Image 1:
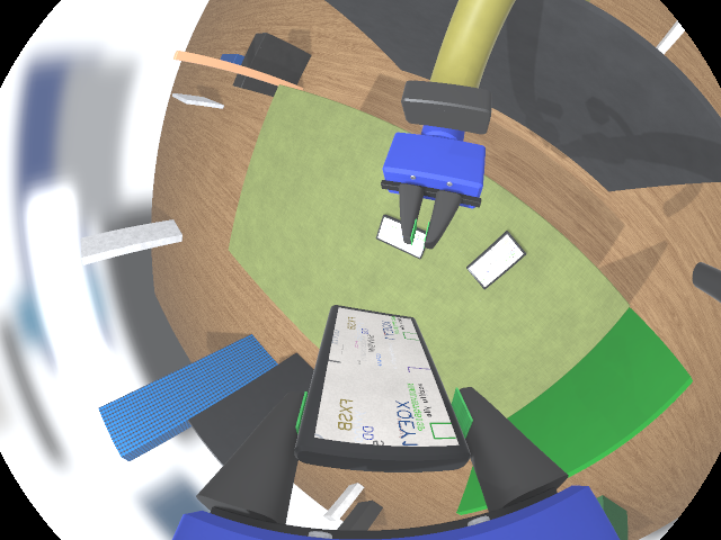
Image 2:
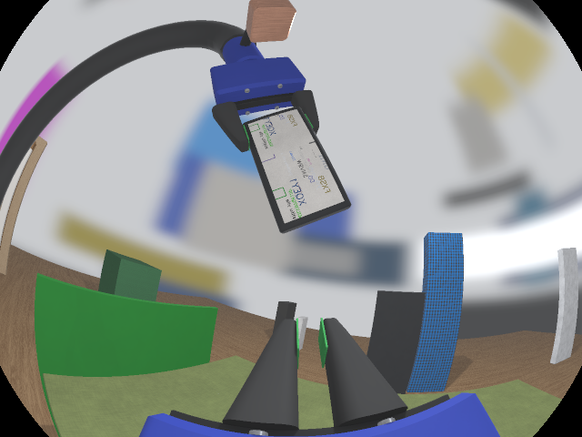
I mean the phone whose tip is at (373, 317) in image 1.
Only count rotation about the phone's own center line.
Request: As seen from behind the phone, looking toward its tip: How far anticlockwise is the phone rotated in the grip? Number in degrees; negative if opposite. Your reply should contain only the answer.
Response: -11
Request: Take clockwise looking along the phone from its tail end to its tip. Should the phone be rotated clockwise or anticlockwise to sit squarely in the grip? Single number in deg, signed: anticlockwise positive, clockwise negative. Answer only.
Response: 11
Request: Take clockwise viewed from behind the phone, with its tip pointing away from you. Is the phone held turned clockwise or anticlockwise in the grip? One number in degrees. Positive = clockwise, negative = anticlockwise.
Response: 11
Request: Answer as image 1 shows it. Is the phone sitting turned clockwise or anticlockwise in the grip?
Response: Clockwise
